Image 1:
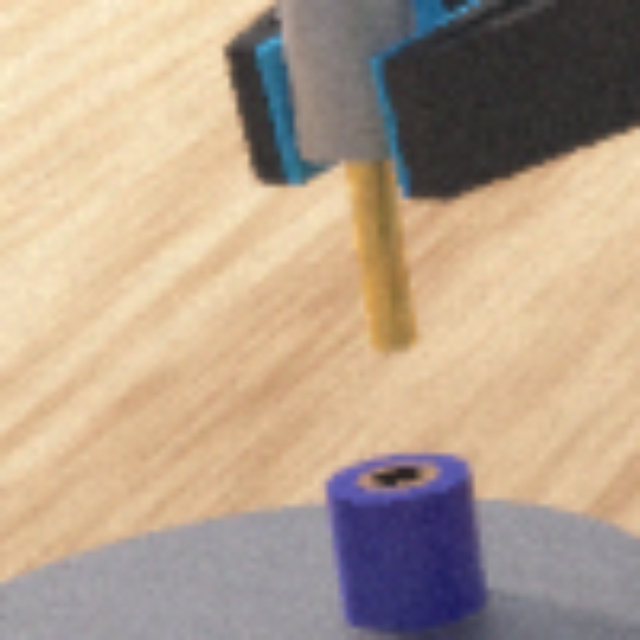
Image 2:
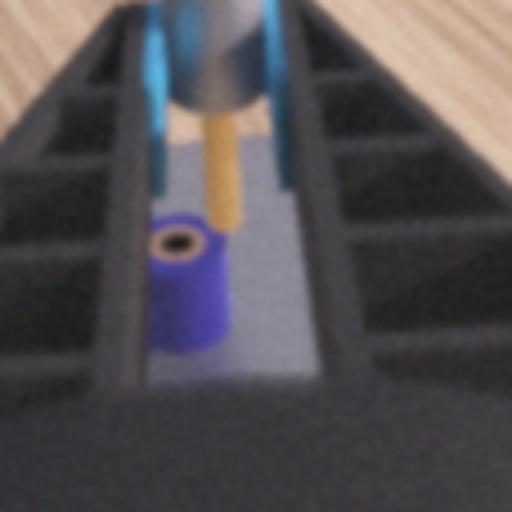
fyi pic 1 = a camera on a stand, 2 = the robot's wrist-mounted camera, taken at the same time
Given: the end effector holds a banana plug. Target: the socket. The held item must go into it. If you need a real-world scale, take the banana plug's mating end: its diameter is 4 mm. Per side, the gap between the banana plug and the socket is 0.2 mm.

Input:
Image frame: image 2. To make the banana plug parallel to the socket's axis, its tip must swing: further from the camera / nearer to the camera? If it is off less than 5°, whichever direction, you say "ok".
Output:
ok
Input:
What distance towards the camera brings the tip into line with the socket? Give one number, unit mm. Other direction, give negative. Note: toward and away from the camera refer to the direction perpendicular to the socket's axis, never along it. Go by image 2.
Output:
-8.2
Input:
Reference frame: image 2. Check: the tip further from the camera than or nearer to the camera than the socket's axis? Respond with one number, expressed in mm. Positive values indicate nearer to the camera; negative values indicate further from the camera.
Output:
8.2
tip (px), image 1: [395, 348]
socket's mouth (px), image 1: [397, 476]
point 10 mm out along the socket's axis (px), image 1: [381, 364]
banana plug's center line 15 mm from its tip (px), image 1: [371, 180]
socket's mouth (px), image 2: [177, 243]
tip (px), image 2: [224, 225]
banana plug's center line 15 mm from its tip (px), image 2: [217, 112]
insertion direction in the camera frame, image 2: [0.04, 0.91, 0.40]
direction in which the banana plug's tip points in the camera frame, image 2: [0.04, 0.91, 0.40]
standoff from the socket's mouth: 8.2 mm
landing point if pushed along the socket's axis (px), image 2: [227, 283]
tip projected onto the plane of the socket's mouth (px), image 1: [408, 439]
